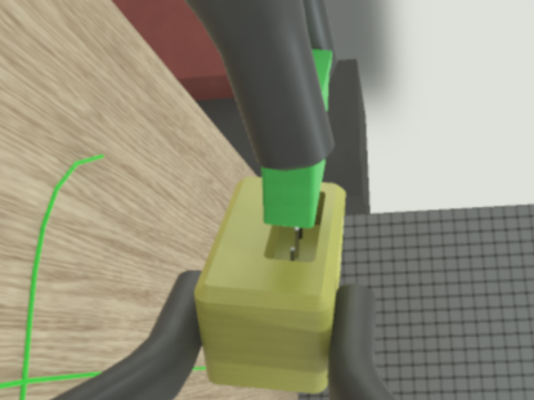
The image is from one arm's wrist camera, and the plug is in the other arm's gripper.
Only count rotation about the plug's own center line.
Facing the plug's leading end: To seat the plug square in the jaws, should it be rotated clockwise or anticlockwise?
Clockwise
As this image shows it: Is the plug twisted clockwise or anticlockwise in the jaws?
Clockwise
